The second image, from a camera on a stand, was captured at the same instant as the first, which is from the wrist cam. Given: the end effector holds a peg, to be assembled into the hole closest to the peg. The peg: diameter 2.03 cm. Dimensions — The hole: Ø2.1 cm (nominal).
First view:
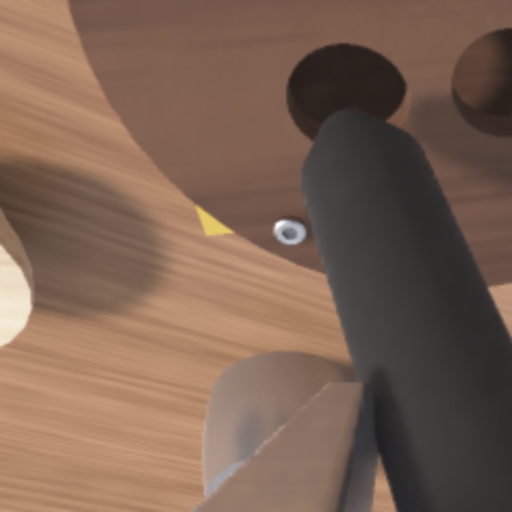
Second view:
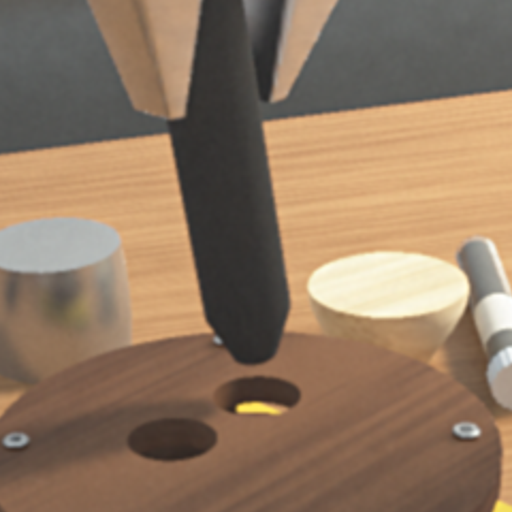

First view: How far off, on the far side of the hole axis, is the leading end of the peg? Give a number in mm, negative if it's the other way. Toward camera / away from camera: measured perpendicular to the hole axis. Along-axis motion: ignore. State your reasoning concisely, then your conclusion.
The first view: leading end at (350, 138), hole at (349, 101)
The second view: leading end at (255, 352), hole at (256, 395)
Let g be the gap along the axis, d the offset away from the first view's camera, and s the offset to the right in the first view
s ≈ 0.0 mm
In the first view it looks 5.9 mm out along the axis: 0.5 g + 0.87 d = 5.9
In the second view it looks 10.1 mm out along the axis: 0.89 g + 0.36 d - 0.28 s = 10.1
Solving: g = 11.2 mm, d = 0.3 mm
Answer: +0.3
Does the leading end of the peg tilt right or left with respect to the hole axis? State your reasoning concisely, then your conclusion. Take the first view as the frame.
Leading end at (350, 138)
50 mm back along its center line: (427, 339)
If it were straight, that would be at (357, 351)
The difference has a component of 69.7 px right
At about 7.79 px/mm, that's 69.7 / 7.79 = 8.9 mm
Its back end leans asin(8.9 / 50) = 10° that way, so its leading end points left
Answer: left
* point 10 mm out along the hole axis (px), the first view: (350, 132)
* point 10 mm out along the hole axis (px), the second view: (256, 358)
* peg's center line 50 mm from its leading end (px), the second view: (222, 164)
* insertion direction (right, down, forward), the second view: [0.09, 0.86, 0.50]
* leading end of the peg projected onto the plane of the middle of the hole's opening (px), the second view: (256, 395)
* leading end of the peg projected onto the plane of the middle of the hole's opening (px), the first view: (349, 102)
